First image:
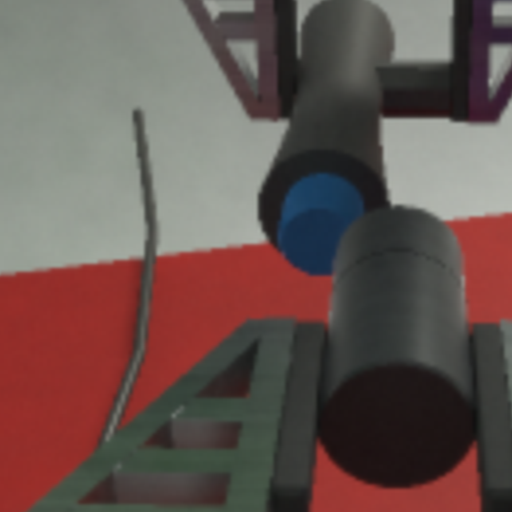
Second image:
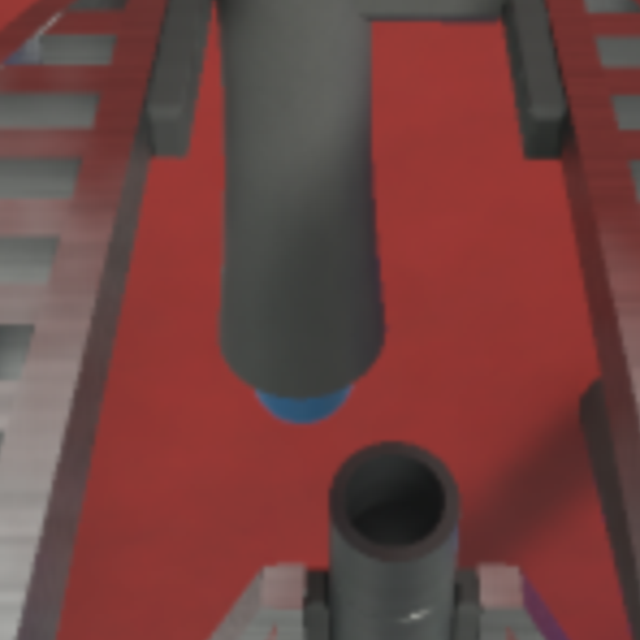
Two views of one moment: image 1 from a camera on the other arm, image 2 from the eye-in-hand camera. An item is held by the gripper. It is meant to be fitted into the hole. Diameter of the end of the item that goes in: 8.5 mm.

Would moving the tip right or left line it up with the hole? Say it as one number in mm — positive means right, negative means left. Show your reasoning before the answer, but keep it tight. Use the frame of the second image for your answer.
Tip at [303, 385], hole at [394, 499]
Gap along the axis ≈ 10.1 mm
Pushed straight in, it lands at [305, 462]
Its miss has a component of 88.8 px left
Scale that way ≈ 11.24 px/mm
Offset = 88.8 / 11.24 = 7.9 mm
Final answer: 7.9
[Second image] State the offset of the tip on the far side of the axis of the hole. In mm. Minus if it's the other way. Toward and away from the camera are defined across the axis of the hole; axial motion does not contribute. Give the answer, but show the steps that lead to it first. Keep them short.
The second image: tip at [303, 385], hole at [394, 499]
The first image: tip at [319, 242], hole at [398, 262]
Let g be the gap along the axis, d the offset away from the second image's camera, and s the offset to the right in the second image
s ≈ -7.9 mm
In the second image it looks 8.4 mm out along the axis: 0.57 g + 0.82 d + 0.05 s = 8.4
In the first image it looks 1.9 mm out along the axis: 0.49 g - 0.87 d - 0.01 s = 1.9
Solving: g = 10.2 mm, d = 3.6 mm
Final answer: 3.6
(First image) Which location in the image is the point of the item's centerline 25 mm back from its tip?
[333, 142]
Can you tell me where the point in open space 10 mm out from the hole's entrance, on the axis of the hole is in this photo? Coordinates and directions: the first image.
[399, 212]
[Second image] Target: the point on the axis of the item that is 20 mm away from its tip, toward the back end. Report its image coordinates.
[299, 212]
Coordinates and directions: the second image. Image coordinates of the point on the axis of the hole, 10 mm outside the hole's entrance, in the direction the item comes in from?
[396, 423]
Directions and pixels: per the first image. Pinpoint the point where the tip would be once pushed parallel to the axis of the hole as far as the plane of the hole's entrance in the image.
[312, 296]
